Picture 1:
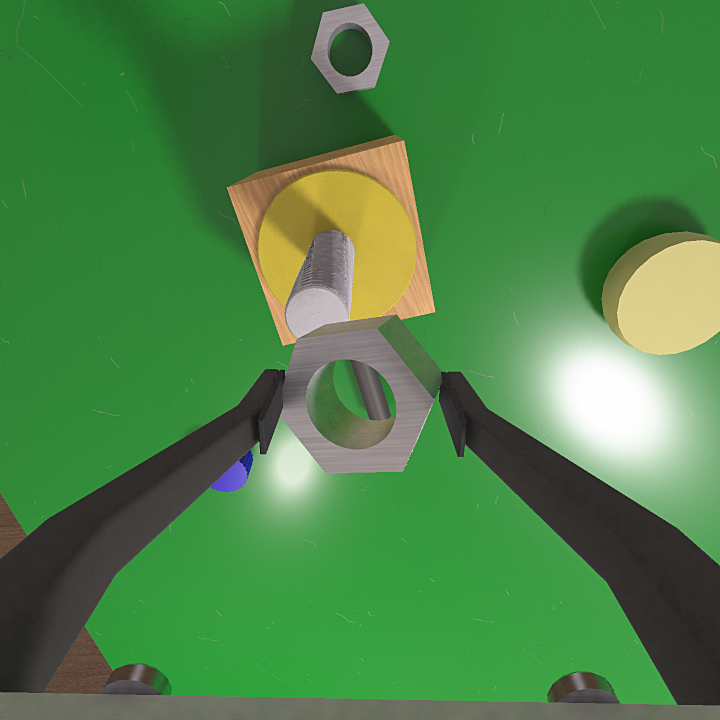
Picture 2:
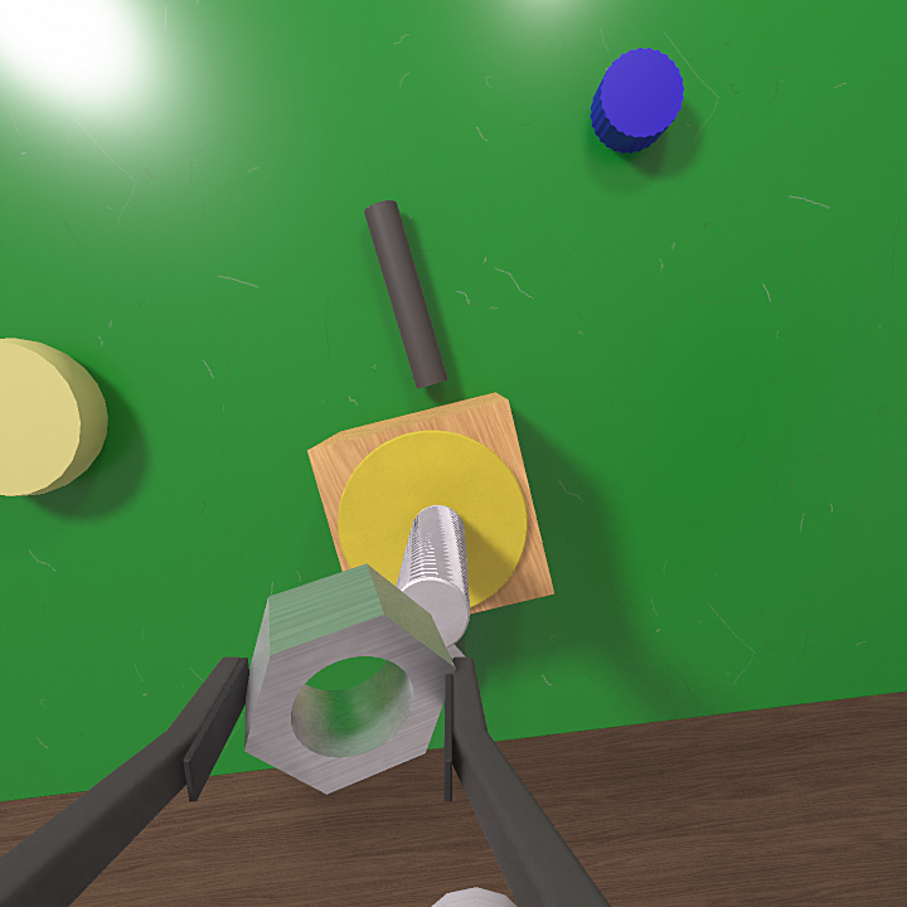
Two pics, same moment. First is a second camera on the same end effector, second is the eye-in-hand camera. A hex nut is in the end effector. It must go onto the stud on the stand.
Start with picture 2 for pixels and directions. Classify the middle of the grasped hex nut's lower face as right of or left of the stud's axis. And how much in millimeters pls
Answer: Left, 20.6 mm

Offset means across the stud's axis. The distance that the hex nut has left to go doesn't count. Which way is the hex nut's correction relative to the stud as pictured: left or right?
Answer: Right

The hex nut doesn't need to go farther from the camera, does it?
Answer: Yes, it does.

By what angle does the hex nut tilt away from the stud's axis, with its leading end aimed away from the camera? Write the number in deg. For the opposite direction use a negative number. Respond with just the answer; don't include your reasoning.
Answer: -7

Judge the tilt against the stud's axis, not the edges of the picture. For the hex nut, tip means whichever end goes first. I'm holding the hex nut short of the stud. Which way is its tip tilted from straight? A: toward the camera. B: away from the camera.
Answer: A

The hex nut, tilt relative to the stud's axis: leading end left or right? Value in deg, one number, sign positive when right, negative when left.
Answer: -20

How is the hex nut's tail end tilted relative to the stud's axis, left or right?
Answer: Right

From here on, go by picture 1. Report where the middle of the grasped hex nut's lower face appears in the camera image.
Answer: [371, 381]

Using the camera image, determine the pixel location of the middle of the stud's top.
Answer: [316, 317]

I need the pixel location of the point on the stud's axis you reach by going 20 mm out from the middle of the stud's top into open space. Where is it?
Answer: [310, 341]

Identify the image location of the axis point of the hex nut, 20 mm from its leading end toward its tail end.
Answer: [350, 404]

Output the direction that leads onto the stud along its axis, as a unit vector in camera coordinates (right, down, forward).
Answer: [0.01, -0.46, 0.89]

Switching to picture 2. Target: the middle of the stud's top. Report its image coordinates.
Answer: [430, 615]

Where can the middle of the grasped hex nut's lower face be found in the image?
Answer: [341, 646]

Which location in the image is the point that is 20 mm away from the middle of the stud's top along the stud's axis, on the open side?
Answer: [427, 648]

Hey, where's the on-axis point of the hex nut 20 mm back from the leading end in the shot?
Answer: [353, 706]

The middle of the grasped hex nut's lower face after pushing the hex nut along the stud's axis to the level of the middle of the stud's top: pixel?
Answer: [362, 592]

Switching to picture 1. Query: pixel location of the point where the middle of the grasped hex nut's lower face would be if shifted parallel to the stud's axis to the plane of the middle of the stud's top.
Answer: [370, 335]

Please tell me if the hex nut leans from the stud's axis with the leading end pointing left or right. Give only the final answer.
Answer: Right

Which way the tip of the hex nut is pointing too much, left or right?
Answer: It points too much to the right.
